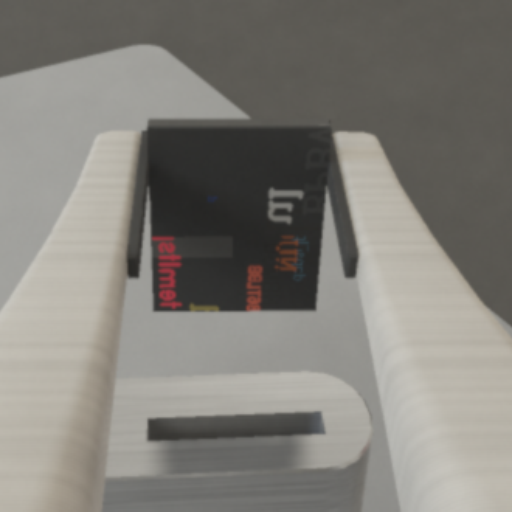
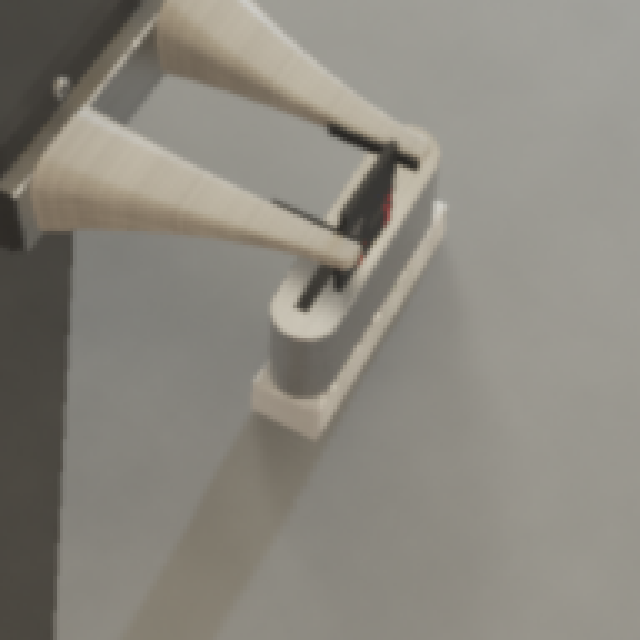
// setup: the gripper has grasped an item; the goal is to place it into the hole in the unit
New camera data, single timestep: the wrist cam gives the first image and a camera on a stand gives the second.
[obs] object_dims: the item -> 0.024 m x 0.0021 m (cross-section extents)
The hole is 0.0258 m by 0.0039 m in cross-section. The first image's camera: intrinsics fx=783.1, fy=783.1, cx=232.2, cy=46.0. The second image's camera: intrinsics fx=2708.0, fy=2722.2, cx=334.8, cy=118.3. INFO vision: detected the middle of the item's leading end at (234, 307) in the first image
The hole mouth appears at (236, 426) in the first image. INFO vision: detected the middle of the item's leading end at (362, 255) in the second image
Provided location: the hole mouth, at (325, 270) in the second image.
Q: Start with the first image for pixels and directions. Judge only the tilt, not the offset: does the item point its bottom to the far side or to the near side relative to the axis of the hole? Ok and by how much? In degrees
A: 0°
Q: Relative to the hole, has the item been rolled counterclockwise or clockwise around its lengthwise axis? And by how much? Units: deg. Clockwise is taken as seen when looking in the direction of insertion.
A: Clockwise, 2°
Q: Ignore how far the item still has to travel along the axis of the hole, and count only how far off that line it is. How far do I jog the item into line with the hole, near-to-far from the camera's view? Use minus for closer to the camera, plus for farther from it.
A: -9 mm
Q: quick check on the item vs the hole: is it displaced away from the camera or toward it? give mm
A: away from the camera, 9 mm
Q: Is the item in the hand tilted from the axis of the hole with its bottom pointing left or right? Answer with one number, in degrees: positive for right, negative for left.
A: 0
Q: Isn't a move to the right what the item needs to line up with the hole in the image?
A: Yes
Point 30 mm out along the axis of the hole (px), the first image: (240, 265)
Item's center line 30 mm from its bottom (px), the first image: (239, 135)
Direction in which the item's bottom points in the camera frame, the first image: [-0.02, 0.90, 0.43]
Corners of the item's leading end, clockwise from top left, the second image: (383, 216), (391, 220), (340, 294), (332, 290)
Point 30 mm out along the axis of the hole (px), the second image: (330, 199)
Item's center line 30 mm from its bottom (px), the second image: (368, 182)
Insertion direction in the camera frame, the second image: [-0.04, 0.59, 0.81]
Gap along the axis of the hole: 14 mm
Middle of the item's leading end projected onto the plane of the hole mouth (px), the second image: (359, 286)
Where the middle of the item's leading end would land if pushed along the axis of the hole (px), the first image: (232, 374)
